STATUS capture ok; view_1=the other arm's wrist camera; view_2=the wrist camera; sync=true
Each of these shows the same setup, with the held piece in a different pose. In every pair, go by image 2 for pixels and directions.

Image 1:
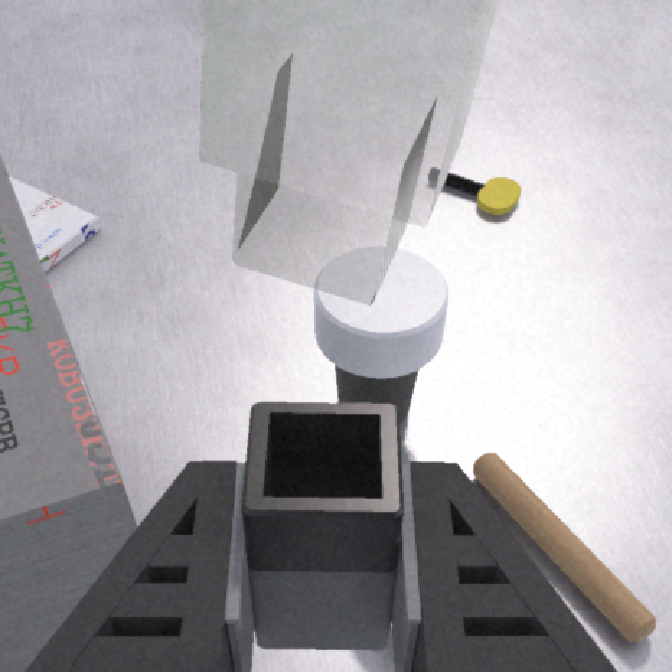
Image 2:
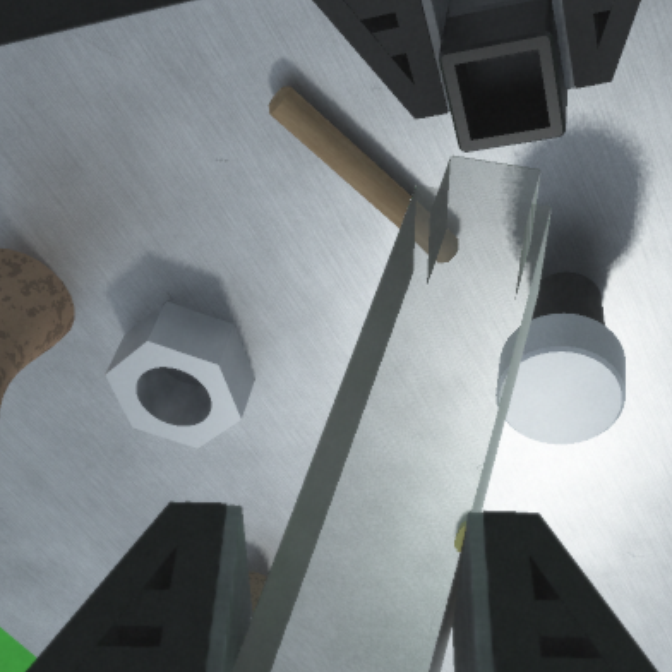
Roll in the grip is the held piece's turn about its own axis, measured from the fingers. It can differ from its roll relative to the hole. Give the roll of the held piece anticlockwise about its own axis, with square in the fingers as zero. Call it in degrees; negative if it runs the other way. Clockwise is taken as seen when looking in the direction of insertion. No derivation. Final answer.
2.4
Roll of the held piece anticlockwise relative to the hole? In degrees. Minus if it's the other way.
-15.5
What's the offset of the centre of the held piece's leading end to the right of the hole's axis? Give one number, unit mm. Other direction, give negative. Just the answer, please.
0.1
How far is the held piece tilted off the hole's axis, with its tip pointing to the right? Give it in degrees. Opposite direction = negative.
7.2
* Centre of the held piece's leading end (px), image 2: [492, 198]
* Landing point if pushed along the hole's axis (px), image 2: [504, 95]

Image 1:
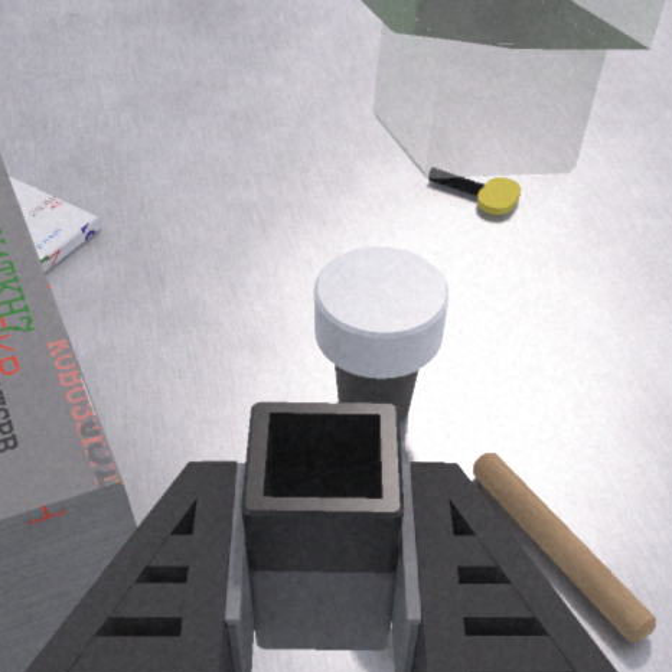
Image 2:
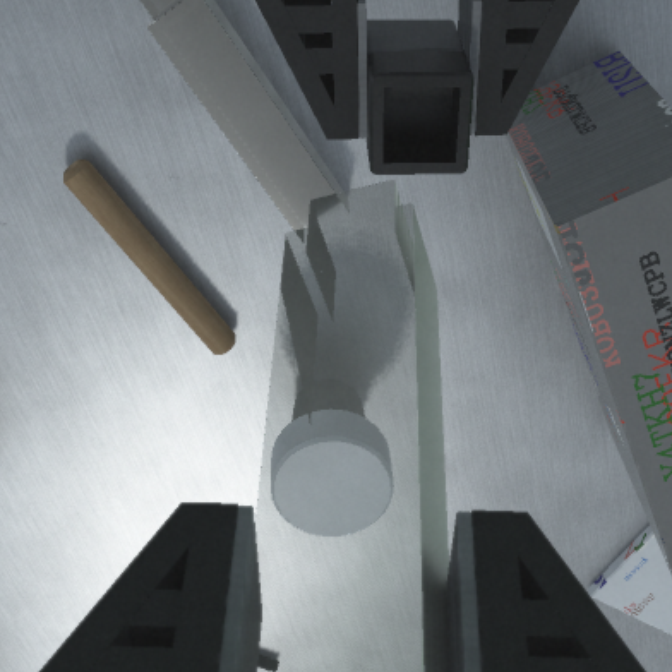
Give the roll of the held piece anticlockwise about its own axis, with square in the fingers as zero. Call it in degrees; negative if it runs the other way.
17.4
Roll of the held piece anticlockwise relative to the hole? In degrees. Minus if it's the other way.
16.2
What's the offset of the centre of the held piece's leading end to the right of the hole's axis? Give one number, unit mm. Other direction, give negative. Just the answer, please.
-9.2
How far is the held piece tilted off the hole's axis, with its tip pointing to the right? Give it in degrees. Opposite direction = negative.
5.1
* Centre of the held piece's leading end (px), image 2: [364, 224]
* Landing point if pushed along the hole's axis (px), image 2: [353, 126]

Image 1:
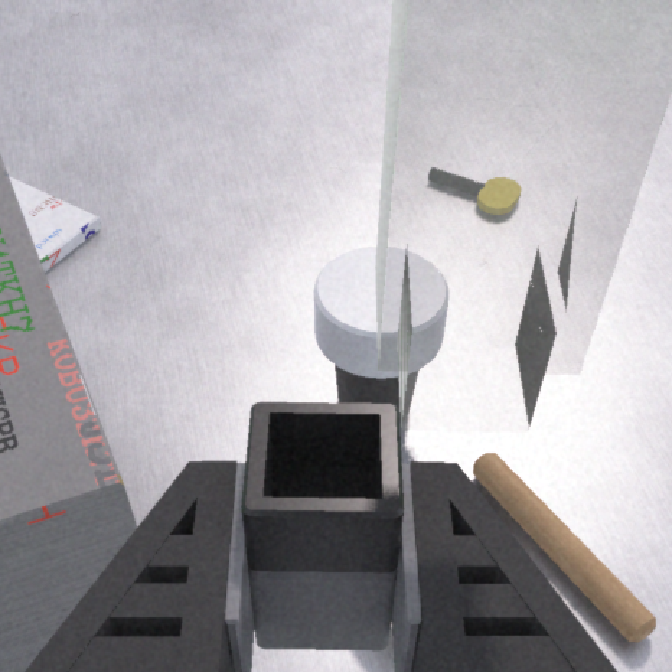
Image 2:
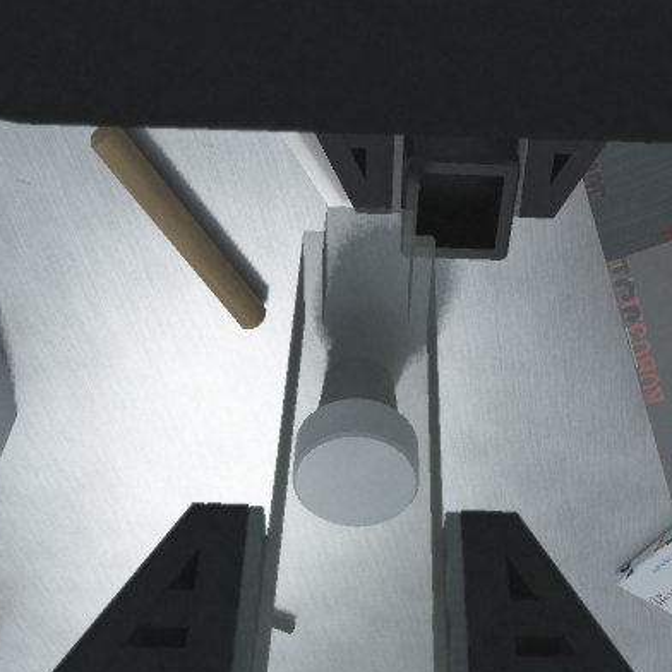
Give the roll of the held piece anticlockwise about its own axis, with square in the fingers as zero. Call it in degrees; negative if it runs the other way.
0.0
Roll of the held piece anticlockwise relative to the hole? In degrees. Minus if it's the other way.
0.0
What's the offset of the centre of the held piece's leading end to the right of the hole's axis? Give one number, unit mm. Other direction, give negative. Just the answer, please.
-11.1
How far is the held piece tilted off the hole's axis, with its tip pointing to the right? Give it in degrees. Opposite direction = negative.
0.3
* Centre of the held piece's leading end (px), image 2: [368, 244]
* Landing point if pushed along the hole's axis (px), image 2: [370, 204]

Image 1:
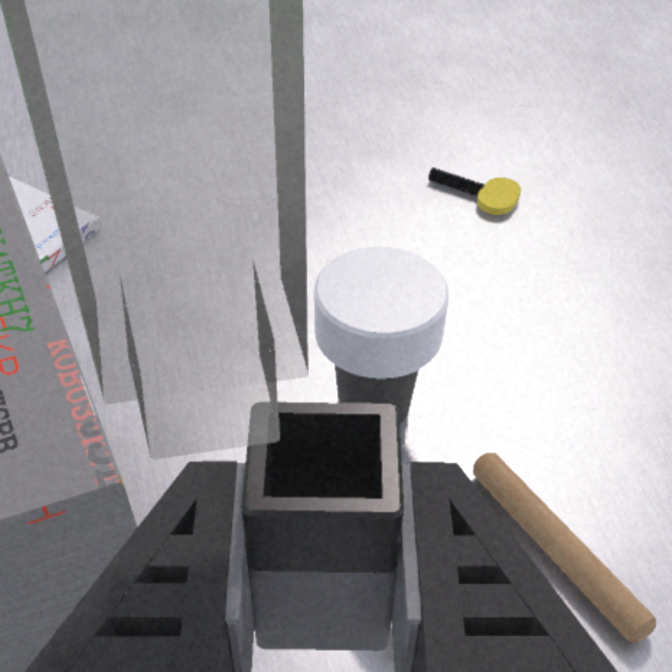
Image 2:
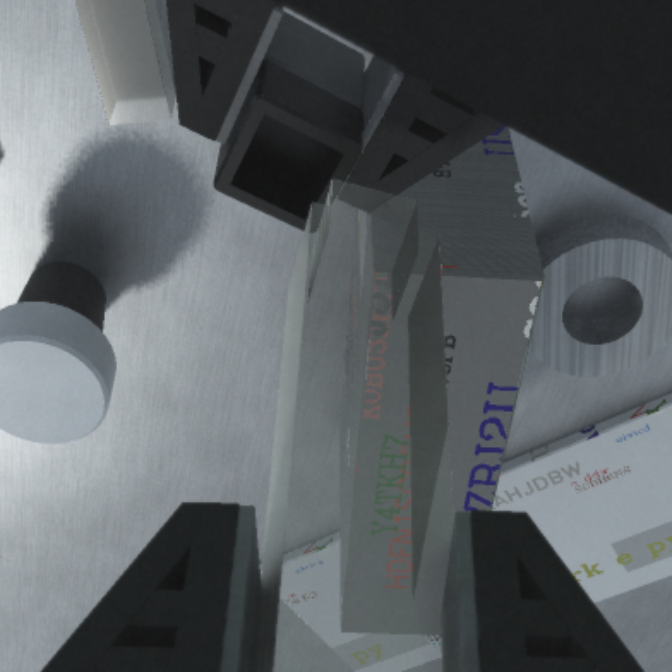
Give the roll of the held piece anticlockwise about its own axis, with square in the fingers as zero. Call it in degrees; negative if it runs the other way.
-14.0
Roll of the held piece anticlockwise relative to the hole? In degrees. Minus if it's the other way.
12.7
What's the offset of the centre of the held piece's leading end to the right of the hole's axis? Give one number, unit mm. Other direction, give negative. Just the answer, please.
9.6
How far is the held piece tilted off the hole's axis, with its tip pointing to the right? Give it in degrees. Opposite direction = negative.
0.0
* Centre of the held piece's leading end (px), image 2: [363, 224]
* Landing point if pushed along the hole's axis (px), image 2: [364, 187]
